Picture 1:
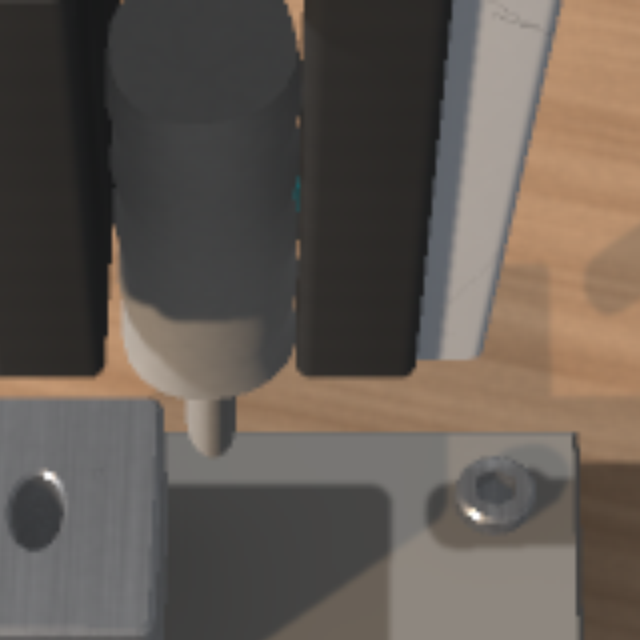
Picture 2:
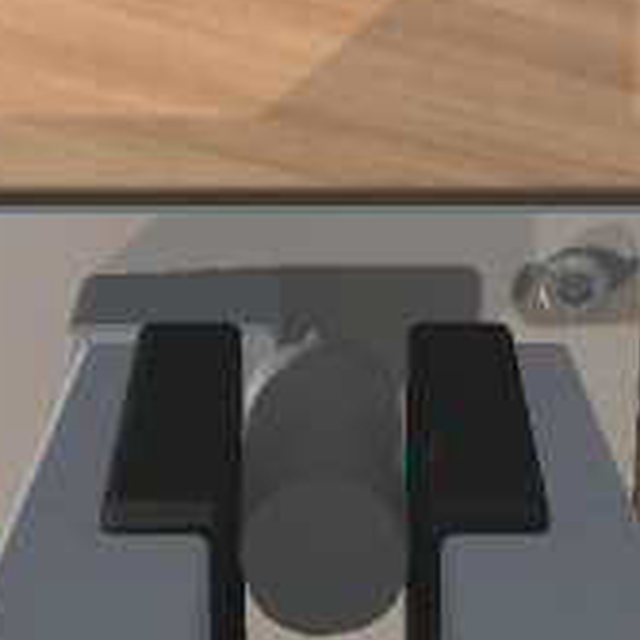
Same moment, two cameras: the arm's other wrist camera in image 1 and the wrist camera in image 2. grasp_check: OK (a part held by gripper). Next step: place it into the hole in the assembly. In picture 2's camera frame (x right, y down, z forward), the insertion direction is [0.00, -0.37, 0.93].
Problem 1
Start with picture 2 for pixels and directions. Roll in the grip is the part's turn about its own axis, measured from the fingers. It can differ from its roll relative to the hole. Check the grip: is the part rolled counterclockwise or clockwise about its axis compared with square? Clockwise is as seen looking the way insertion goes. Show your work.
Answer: Across its tip, its midline runs from (303,363) to (345,357)
Square in the fingers, that would run from (302,360) to (345,360)
So it's rolled about 8° counterclockwise
Answer: Counterclockwise
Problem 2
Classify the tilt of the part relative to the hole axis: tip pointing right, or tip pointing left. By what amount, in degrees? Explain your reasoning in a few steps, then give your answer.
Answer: Tip at (324,360)
30 mm back along its center line: (323,551)
If it were straight, that would be at (323,551)
The difference has a component of 0.0 px right
At about 17.92 px/mm, that's 0.0 / 17.92 = 0.0 mm
Its tail end leans asin(0.0 / 30) = 0° that way
Answer: 0°
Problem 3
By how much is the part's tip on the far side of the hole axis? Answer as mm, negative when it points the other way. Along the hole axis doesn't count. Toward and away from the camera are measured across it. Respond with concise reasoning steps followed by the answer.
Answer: Picture 2: tip at (324,360), hole at (175,440)
Picture 1: tip at (211,424), hole at (36,510)
Let g be the gap along the axis, d the offset away from picture 2's camera, and s the offset to the right in picture 2
s ≈ 9.6 mm
In picture 2 it looks -6.8 mm out along the axis: 0.39 g + 0.92 d - 0.07 s = -6.8
In picture 1 it looks 3.5 mm out along the axis: 0.55 g - 0.8 d - 0.21 s = 3.5
Solving: g = 0.2 mm, d = -6.8 mm
Answer: -6.8
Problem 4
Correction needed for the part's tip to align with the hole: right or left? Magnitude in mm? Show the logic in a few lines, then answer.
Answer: Tip at (324,360), hole at (175,440)
Gap along the axis ≈ 0.1 mm
Pushed straight in, it lands at (324,359)
Its miss has a component of 142.0 px right
Scale that way ≈ 14.72 px/mm
Offset = 142.0 / 14.72 = 9.6 mm
Answer: Left, 9.6 mm
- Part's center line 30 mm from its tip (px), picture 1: (202,59)
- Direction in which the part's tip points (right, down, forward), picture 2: [0.00, -0.37, 0.93]
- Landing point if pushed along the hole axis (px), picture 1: (211,426)
